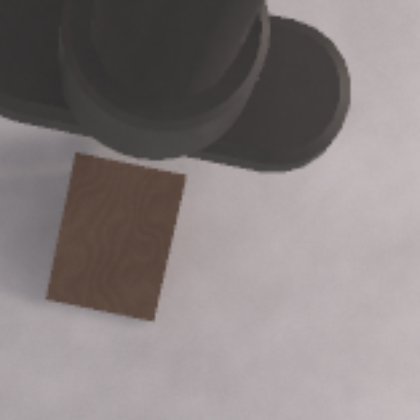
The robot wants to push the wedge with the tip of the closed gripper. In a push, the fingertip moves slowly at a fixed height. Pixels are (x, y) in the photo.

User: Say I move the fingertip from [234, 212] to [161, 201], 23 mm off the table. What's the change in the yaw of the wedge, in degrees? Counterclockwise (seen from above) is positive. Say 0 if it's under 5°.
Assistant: 14
